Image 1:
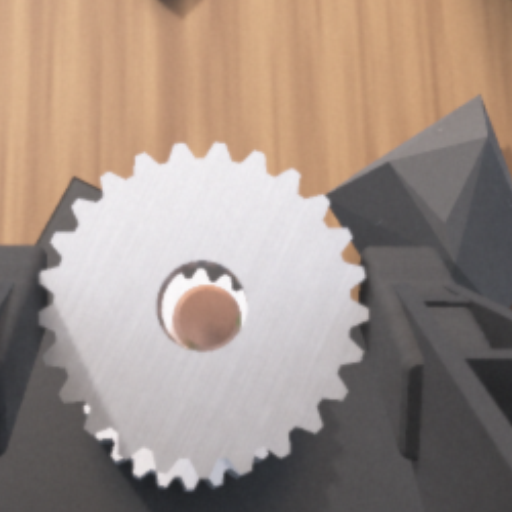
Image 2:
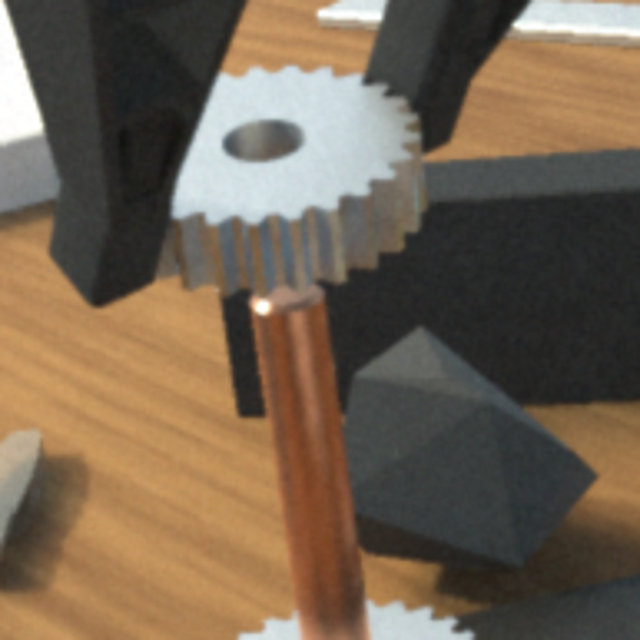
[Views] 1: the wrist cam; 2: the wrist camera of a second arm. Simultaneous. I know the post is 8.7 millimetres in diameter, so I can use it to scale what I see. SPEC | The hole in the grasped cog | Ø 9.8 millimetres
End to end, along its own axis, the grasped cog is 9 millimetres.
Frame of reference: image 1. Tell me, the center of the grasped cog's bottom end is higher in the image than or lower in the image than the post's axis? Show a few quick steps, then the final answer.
Bottom at (204,308), post at (207,317)
Gap along the axis ≈ 10.8 mm
Pushed straight on, it lands at (199,325)
Its miss has a component of 7.9 px toward the bottom of the picture
Scale that way ≈ 8.04 px/mm
Offset = 7.9 / 8.04 = 1.0 mm
=> lower

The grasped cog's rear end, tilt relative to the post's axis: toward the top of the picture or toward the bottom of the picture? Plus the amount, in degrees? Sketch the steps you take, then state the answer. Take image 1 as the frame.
Bottom at (204,308)
10 mm back along its center line: (201,305)
If it were straight, that would be at (209,290)
The difference has a component of 15.0 px toward the bottom of the picture
At about 9.23 px/mm, that's 15.0 / 9.23 = 1.6 mm
Its rear end leans asin(1.6 / 10) = 9° that way, so its bottom points toward the top of the picture
=> 9° down

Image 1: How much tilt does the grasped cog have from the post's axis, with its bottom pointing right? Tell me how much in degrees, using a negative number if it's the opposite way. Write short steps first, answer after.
Bottom at (204,308)
10 mm back along its center line: (201,305)
If it were straight, that would be at (209,290)
The difference has a component of 8.3 px left
At about 9.31 px/mm, that's 8.3 / 9.31 = 0.9 mm
Its rear end leans asin(0.9 / 10) = 5° that way, so its bottom points right
=> 5
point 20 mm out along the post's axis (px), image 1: (218,283)
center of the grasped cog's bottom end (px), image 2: (272,210)
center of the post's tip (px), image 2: (286,292)
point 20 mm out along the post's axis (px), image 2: (263,132)
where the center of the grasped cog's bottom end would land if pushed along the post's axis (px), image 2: (285,296)

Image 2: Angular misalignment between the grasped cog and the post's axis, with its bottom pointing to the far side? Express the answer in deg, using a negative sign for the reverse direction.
11
